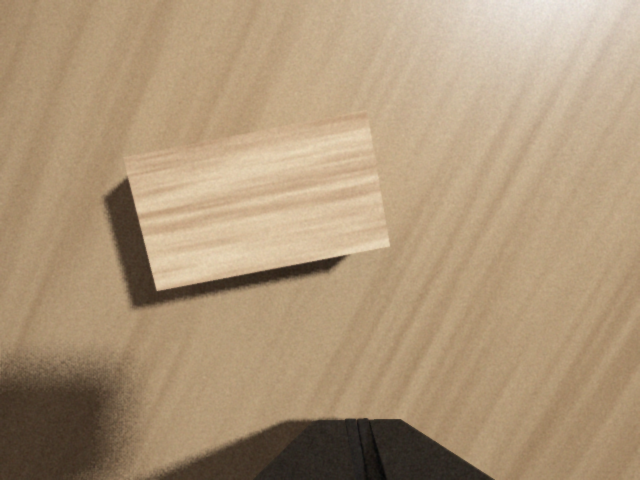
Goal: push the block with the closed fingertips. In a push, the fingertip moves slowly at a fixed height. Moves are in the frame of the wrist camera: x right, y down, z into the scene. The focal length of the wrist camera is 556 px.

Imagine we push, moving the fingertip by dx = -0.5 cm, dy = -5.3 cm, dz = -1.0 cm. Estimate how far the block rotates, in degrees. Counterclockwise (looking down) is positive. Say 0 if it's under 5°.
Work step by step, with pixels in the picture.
The push goes from (356, 433) to (334, 178).
In the picture, it goes mostly up.
The center of mass is at (263, 197).
The push's line passes right of the center of mass.
Pushing up, right of the center of mass, turns it counterclockwise.
Answer: 23
